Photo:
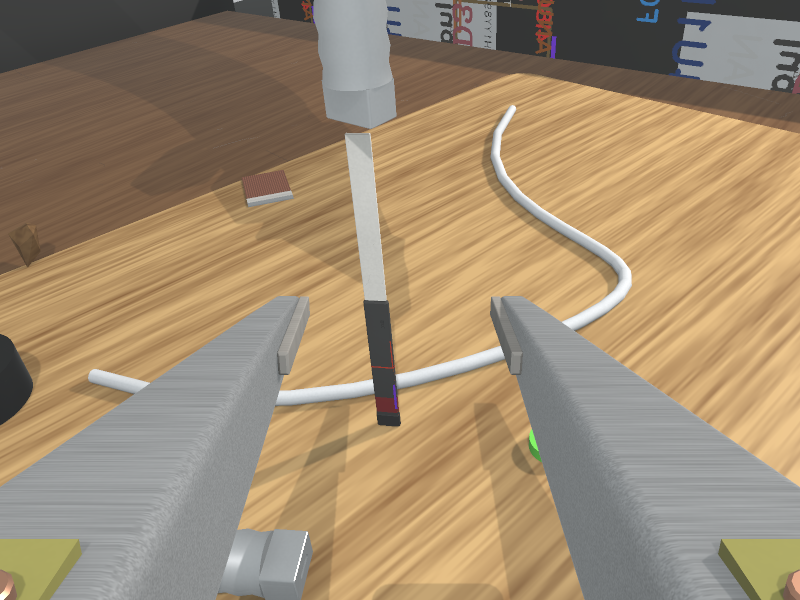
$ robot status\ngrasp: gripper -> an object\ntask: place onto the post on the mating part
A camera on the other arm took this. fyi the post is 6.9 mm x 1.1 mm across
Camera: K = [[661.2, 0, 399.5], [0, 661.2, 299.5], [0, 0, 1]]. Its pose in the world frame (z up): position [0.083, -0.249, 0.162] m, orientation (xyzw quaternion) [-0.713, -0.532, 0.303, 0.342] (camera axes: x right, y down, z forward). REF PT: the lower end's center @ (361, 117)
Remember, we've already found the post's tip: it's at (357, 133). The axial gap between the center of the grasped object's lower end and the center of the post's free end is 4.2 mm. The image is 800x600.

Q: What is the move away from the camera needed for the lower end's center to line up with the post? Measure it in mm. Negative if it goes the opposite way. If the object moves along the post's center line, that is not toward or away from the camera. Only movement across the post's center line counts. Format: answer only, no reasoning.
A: 0.3
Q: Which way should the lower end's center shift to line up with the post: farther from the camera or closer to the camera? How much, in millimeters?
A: 0.3 mm farther
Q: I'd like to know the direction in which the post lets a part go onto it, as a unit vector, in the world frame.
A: [0.00, 0.00, -1.00]
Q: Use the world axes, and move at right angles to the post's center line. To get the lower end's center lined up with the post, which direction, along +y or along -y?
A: -y
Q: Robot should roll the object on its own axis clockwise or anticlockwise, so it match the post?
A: anticlockwise
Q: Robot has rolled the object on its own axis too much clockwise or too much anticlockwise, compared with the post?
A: clockwise
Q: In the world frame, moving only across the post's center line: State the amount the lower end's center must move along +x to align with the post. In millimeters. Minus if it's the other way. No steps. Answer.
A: -0.6
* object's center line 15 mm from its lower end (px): (355, 58)
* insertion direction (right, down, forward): [0.07, 0.81, 0.58]
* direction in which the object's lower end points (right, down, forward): [0.07, 0.81, 0.58]
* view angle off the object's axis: 70.1 degrees
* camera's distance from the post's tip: 18.0 cm
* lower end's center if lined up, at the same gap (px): (355, 117)
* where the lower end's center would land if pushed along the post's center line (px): (363, 133)
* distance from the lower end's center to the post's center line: 1.5 mm
